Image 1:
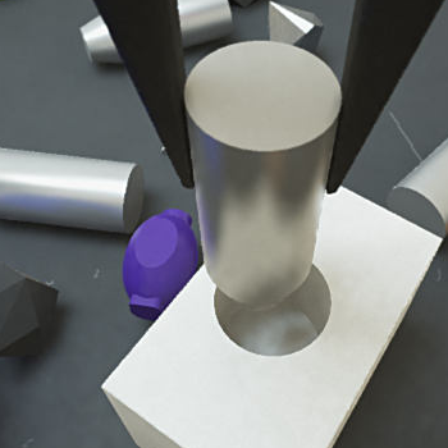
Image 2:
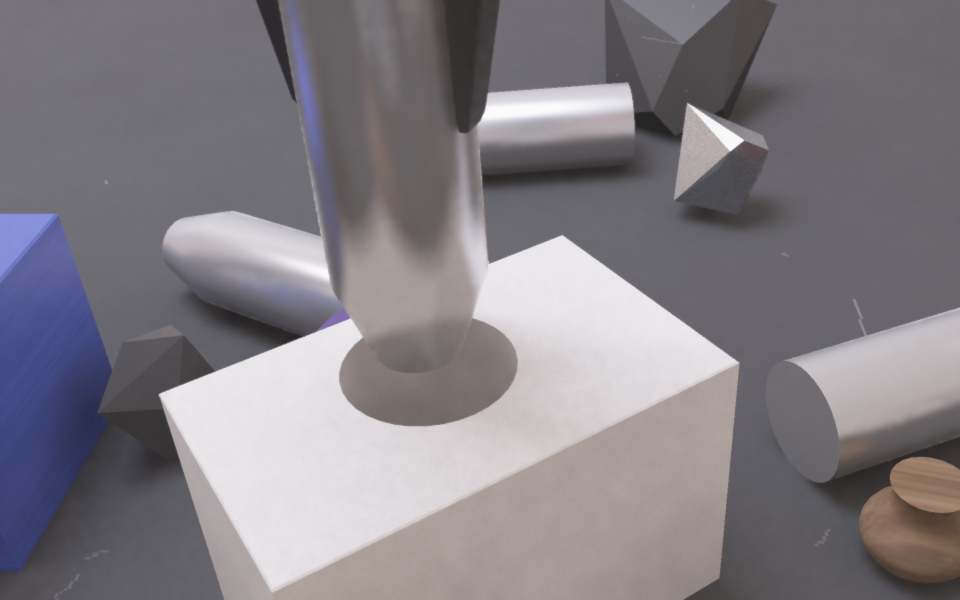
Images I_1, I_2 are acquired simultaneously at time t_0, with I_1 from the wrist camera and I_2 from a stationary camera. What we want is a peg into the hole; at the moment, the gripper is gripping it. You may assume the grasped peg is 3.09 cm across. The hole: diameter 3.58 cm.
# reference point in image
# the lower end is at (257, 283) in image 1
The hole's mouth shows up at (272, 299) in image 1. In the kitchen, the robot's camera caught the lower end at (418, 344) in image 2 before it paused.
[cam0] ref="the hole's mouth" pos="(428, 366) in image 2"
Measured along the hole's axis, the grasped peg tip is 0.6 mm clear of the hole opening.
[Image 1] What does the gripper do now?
Shift the peg 5.0 mm right and 4.8 mm towards the camera. Then guide it straight in.
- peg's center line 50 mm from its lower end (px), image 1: (260, 185)
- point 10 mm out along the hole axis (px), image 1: (273, 283)
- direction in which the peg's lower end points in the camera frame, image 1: [-0.05, 0.61, 0.79]
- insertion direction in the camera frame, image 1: [-0.05, 0.61, 0.79]
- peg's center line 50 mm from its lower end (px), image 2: (389, 121)
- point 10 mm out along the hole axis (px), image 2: (423, 326)
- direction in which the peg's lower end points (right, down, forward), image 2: [0.07, 0.82, 0.57]
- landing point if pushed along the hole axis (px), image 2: (419, 346)
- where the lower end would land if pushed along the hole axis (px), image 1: (257, 284)
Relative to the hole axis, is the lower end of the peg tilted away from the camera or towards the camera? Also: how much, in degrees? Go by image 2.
0°
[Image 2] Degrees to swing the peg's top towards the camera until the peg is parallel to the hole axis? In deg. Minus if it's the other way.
0
